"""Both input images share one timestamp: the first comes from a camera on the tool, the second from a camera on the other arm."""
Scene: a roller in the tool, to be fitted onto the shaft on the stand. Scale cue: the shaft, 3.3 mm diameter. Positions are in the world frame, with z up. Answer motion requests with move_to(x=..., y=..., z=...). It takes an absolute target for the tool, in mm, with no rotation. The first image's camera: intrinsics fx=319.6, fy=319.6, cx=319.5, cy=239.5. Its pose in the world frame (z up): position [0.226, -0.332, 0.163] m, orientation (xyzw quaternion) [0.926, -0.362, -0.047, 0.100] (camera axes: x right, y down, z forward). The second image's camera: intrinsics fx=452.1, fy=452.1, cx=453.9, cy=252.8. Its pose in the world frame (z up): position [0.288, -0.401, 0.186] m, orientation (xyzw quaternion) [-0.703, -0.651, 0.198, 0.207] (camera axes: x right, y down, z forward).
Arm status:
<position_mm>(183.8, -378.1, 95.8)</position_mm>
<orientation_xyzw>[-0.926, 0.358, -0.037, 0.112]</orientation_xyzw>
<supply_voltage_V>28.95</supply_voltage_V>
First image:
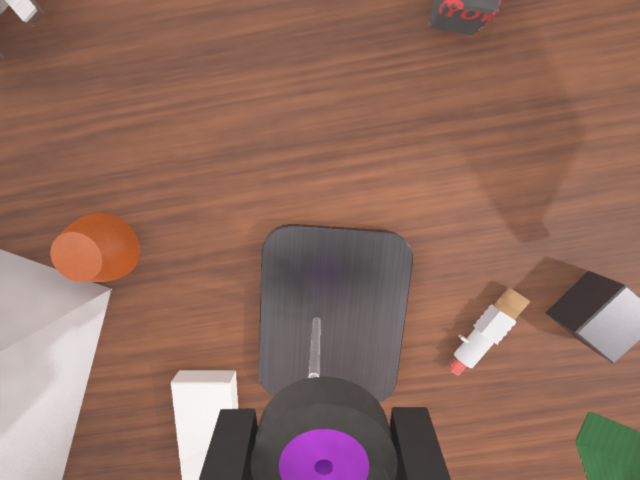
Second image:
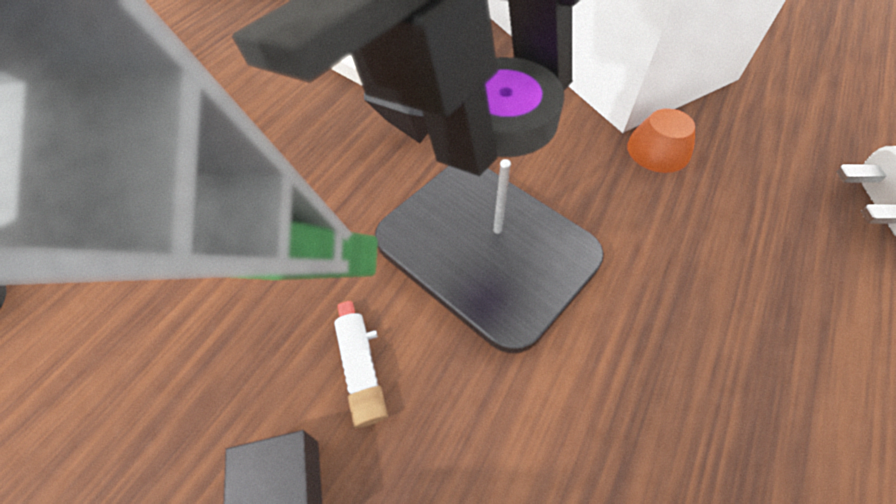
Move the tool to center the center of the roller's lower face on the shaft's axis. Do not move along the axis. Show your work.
Now at (183.8, -378.1, 95.8)
Move by (-1.8, 2.7, 0.0)
x: 183.8 - 1.8 = 182.0
y: -378.1 + 2.7 = -375.4
z: 95.8 + 0.0 = 95.8
=> move_to(x=182.0, y=-375.4, z=95.8)
